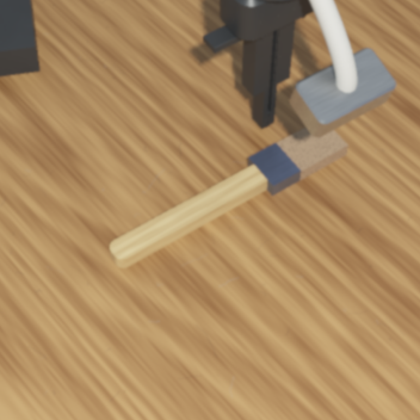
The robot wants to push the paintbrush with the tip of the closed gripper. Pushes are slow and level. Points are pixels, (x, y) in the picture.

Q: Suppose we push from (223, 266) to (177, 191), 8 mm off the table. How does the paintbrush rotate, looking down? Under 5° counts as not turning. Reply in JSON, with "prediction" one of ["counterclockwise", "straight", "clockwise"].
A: {"prediction": "clockwise"}
